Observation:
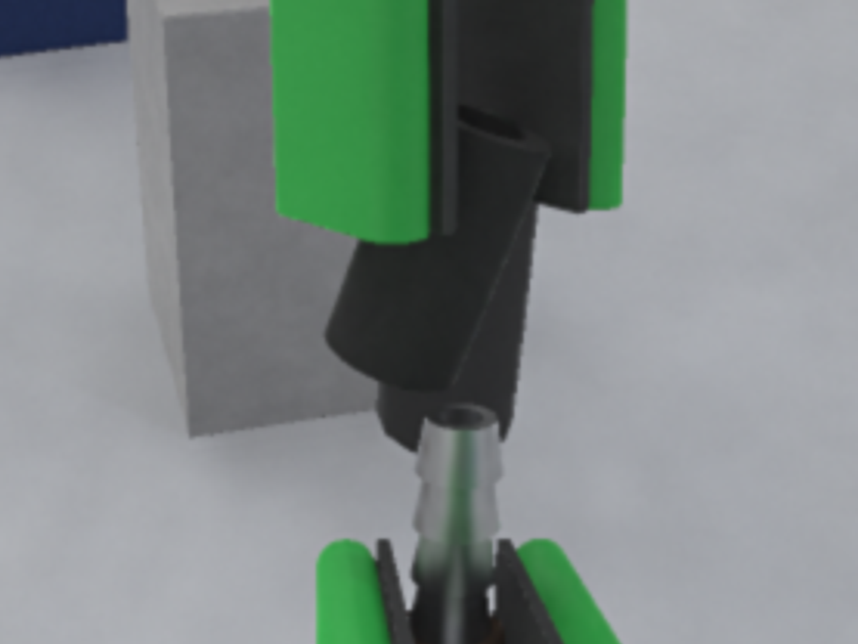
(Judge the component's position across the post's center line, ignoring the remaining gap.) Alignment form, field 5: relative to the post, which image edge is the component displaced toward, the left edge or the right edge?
Left edge
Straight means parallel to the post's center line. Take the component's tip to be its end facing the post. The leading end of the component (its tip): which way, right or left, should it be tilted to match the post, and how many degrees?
Right, 19°
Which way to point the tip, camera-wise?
Toward the camera.
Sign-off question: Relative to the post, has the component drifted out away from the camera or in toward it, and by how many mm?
Out away from the camera, 10 mm
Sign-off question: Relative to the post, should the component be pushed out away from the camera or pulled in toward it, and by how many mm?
In toward the camera, 10 mm
